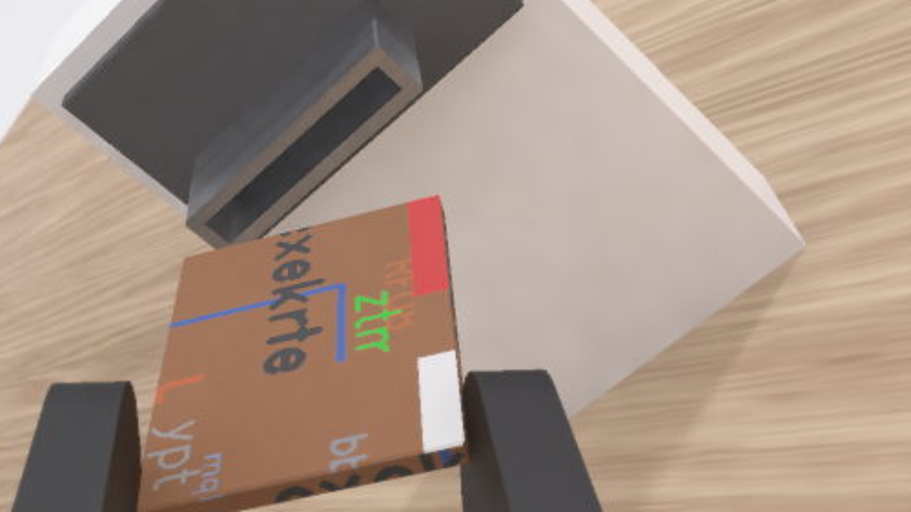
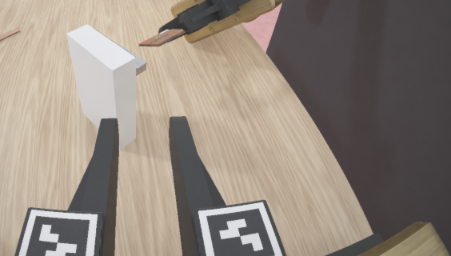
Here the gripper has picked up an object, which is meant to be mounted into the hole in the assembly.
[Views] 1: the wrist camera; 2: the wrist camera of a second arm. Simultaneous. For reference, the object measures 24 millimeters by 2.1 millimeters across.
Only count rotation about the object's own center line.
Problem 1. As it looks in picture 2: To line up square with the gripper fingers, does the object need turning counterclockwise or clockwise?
Counterclockwise
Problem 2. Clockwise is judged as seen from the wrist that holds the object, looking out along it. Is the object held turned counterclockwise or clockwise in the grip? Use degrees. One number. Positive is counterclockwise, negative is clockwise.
17
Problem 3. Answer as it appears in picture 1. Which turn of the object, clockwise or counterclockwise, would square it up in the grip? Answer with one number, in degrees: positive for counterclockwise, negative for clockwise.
-17
